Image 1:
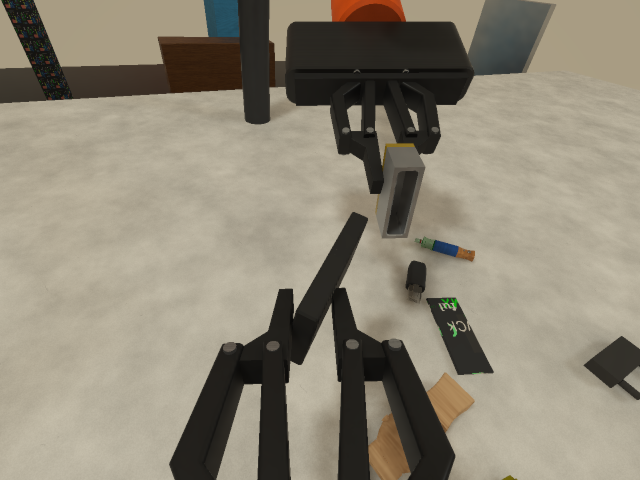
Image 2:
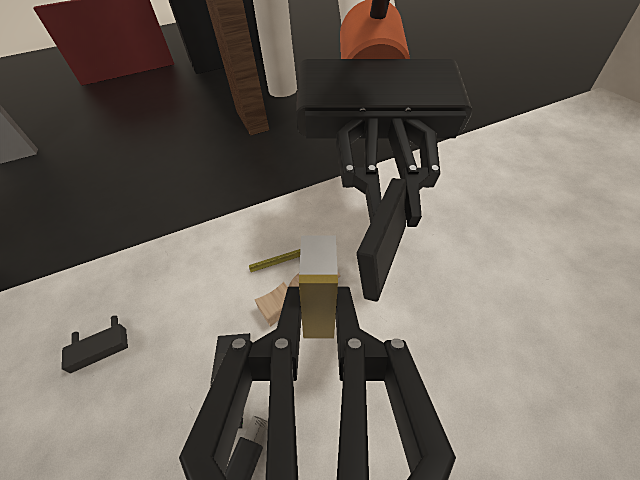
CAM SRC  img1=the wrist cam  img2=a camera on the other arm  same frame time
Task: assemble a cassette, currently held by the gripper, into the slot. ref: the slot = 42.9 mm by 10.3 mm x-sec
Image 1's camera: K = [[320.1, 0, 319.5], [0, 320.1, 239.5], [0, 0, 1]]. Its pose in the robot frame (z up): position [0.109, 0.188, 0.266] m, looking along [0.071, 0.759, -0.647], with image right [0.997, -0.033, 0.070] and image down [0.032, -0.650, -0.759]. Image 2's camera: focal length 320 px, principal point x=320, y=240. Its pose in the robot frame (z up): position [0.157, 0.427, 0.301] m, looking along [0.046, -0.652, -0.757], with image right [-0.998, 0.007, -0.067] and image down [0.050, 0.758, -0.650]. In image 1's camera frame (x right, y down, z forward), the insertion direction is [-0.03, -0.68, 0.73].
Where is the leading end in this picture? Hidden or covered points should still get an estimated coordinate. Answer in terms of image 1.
x=350, y=240
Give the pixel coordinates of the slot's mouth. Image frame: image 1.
x=401, y=206
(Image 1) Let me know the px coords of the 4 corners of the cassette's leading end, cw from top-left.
x=353, y=212, x=367, y=217, x=347, y=265, x=336, y=260
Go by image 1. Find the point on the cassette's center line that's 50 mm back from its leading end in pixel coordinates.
x=316, y=306
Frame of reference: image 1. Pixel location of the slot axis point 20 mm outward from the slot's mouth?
x=410, y=229
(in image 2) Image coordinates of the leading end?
x=367, y=279
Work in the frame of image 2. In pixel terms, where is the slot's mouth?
x=318, y=268
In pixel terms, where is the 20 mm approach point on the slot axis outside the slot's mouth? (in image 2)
x=318, y=239
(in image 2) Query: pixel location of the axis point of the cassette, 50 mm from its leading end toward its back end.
x=391, y=221
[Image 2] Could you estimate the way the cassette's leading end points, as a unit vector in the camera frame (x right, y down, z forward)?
[-0.41, 0.69, -0.60]
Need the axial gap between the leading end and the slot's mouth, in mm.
7.0 mm
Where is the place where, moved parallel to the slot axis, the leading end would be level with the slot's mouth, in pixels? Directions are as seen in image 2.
x=368, y=290
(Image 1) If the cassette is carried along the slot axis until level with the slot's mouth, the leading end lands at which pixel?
x=349, y=232
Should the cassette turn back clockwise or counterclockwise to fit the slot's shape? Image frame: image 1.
counterclockwise
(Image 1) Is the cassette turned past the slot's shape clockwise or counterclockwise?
clockwise
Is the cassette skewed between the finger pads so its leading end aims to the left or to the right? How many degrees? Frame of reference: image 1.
Right, 24 deg
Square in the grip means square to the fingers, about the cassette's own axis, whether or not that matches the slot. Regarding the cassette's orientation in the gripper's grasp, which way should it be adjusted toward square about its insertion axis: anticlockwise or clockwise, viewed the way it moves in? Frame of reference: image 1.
Anticlockwise
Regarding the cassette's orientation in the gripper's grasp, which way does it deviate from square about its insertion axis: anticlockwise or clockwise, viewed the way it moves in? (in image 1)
Clockwise
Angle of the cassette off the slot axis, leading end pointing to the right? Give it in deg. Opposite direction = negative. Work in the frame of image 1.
22
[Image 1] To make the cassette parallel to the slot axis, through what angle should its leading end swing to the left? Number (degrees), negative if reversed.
22
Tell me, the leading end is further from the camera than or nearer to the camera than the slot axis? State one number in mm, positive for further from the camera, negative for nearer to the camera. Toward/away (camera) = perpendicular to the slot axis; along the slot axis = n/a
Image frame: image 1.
10.3
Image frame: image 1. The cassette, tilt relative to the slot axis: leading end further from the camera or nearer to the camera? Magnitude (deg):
Further, 9 deg
